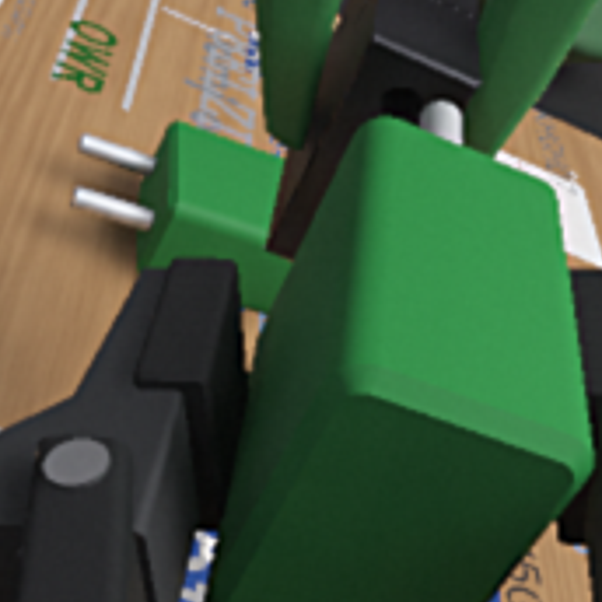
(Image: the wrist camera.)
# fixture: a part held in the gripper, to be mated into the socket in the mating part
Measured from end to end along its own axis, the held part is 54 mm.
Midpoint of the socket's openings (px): [366, 173]
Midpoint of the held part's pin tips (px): [404, 185]
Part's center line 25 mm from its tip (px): [396, 323]
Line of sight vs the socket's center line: 31°
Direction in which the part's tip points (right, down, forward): [0.05, -0.60, 0.80]
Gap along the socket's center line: 5.1 mm
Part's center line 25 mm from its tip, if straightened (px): [395, 322]

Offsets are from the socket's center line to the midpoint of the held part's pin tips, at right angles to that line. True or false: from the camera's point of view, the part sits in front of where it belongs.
True

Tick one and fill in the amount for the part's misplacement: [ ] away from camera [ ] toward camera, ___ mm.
Toward camera, 1.9 mm

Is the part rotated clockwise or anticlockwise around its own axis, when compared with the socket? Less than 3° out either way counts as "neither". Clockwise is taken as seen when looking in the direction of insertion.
neither

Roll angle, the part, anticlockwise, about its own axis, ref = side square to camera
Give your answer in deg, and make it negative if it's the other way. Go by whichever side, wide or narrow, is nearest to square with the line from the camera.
-21

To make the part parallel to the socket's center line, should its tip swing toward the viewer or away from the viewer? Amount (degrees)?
0°

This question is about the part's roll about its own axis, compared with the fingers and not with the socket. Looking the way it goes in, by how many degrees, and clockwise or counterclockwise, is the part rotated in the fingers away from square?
It's rotated 24° clockwise away from square.

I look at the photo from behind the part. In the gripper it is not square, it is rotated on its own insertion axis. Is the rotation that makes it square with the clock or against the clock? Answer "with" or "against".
against
